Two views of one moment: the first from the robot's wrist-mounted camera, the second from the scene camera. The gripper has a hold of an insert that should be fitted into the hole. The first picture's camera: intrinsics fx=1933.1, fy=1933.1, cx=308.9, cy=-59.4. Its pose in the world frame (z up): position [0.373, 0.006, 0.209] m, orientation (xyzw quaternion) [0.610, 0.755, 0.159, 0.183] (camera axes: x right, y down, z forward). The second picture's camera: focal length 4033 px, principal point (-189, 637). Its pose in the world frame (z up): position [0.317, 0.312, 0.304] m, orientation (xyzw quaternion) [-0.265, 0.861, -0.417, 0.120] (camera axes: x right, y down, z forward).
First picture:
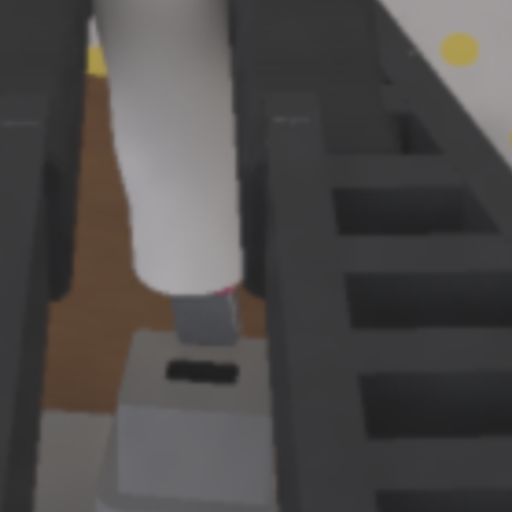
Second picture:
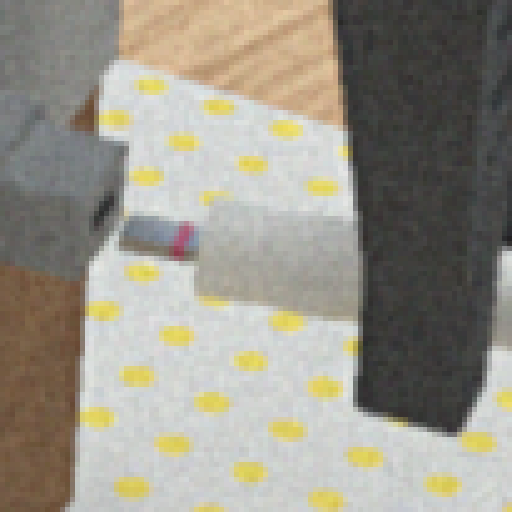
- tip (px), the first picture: (210, 339)
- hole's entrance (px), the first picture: (202, 372)
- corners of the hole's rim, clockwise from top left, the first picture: (168, 358), (240, 363), (236, 385), (163, 380)
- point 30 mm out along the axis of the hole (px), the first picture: (203, 65)
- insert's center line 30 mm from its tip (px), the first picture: (164, 29)
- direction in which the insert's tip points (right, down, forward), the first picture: [0.09, 0.88, 0.46]
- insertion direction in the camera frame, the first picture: [-0.03, 0.88, 0.47]
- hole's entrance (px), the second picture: (102, 211)
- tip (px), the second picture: (123, 231)
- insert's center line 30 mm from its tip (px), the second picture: (417, 283)
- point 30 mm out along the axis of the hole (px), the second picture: (386, 284)
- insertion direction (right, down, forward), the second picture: [-0.91, -0.27, 0.32]
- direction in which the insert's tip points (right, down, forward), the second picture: [-0.95, -0.19, 0.23]
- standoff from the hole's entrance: 2.5 mm
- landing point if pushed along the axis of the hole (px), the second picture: (100, 225)
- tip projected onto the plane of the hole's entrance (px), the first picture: (210, 362)
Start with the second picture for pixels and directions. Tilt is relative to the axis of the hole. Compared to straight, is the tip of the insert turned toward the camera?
Yes
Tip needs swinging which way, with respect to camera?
Away from the camera.
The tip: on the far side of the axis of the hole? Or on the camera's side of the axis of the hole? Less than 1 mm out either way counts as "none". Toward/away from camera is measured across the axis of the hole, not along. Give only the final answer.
none
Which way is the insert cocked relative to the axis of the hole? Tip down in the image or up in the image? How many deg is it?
down, 4°
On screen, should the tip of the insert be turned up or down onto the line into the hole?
up
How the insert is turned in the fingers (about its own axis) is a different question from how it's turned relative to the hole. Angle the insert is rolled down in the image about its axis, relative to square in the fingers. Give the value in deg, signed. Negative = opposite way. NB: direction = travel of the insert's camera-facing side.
-14
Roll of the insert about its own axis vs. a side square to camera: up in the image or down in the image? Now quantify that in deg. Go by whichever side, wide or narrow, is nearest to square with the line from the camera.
Unclear from this view: probably between 7° up and 36° down. I'd look again from closer, or from another side.
